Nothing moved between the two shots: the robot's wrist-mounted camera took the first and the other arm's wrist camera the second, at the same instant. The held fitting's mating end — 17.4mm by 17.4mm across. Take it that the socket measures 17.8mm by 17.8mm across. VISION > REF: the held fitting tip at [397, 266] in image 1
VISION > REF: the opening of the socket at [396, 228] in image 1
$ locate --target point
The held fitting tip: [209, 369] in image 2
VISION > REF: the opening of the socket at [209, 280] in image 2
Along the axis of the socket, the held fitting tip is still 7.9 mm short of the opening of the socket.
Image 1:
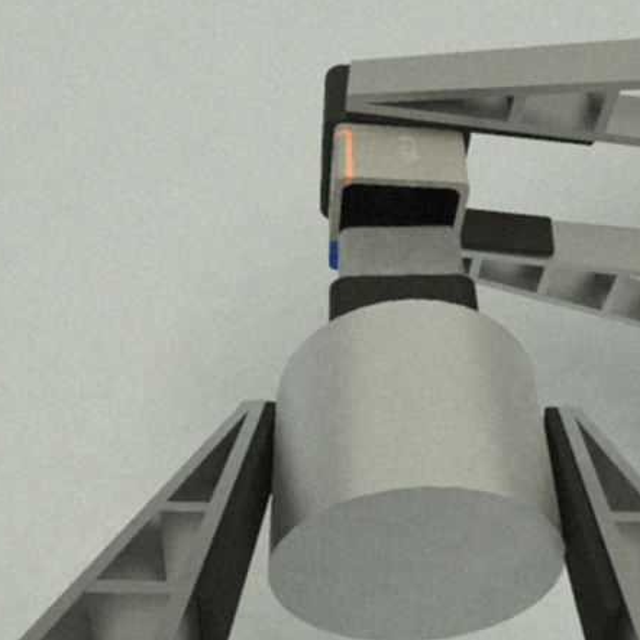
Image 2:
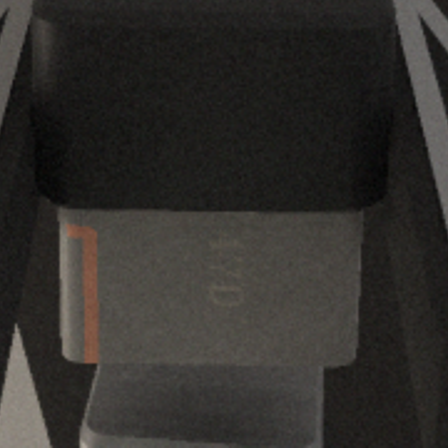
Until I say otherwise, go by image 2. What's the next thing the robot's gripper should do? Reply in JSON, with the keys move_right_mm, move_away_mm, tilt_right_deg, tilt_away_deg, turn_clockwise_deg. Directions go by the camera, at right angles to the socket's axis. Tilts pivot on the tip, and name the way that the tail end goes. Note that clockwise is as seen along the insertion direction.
{"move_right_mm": 0.0, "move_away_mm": -0.2, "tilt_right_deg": 0, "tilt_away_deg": 0, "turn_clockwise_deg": 5}
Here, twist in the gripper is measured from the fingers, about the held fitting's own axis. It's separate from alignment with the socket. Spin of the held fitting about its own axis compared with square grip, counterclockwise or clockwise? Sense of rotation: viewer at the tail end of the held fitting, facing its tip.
Clockwise
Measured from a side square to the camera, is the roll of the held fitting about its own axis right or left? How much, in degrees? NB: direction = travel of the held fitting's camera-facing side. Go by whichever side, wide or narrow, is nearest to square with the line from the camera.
Left, 5°
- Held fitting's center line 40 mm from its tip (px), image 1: [412, 509]
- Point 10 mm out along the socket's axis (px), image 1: [399, 276]
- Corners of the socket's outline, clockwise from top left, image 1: [342, 182], [462, 188], [444, 269], [335, 265]
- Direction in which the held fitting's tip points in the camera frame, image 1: [-0.04, -0.78, 0.62]
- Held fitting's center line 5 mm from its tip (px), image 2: [208, 425]
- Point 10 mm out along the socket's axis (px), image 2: [208, 395]
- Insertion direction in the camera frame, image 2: [0.01, -0.95, -0.30]
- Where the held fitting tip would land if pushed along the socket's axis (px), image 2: [210, 279]
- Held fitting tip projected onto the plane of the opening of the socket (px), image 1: [395, 228]
